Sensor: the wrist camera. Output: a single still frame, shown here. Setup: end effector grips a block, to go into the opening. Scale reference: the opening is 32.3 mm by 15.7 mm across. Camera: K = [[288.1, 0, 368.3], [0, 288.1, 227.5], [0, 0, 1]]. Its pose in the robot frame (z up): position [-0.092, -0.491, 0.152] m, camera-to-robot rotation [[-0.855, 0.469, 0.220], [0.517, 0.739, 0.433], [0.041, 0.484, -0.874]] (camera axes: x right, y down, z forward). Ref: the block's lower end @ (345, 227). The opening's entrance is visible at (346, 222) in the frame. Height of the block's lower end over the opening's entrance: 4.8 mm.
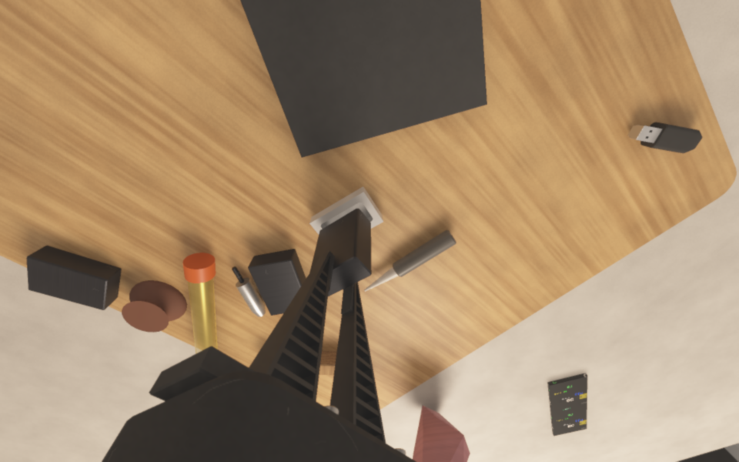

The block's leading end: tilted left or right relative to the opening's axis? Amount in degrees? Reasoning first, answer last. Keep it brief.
Leading end at (345, 227)
30 mm back along its center line: (341, 257)
If it were straight, that would be at (343, 253)
The difference has a component of 1.7 px left
At about 1.82 px/mm, that's 1.7 / 1.82 = 0.9 mm
Its back end leans asin(0.9 / 30) = 2° that way, so its leading end points right
=> 2° right

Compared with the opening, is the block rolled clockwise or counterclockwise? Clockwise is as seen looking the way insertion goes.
Counterclockwise

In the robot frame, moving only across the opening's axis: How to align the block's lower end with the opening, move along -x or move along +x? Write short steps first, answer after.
Move right ≈ 0.9 mm, along [-0.81, 0.59, 0.00]
Move to the far side ≈ -0.8 mm, along [0.59, 0.81, 0.00]
x: 0.9 × -0.81 + -0.8 × 0.59 = -1.2 mm
=> -x

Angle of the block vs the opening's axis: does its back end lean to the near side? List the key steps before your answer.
Leading end at (345, 227)
30 mm back along its center line: (341, 257)
If it were straight, that would be at (343, 253)
The difference has a component of 4.7 px to the far side
At about 1.5 px/mm, that's 4.7 / 1.5 = 3.1 mm
Its back end leans asin(3.1 / 30) = 6° that way, so its leading end points to the near side
=> No

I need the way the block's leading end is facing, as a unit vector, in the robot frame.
[-0.09, -0.07, -0.99]

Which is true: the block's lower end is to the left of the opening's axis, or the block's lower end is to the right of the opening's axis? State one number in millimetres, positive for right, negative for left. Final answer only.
-0.9

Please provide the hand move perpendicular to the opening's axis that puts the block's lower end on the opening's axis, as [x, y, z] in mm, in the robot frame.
[-1.1, -0.1, 0.0]

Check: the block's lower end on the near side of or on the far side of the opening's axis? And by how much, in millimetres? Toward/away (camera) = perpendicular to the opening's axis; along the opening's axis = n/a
0.8 mm to the far side

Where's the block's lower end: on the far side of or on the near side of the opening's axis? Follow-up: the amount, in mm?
0.8 mm to the far side
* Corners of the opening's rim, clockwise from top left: (319, 225), (361, 201), (374, 219), (333, 242)
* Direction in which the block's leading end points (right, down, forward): [0.00, -0.57, 0.82]
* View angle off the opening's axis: 28°
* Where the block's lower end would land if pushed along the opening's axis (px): (345, 223)
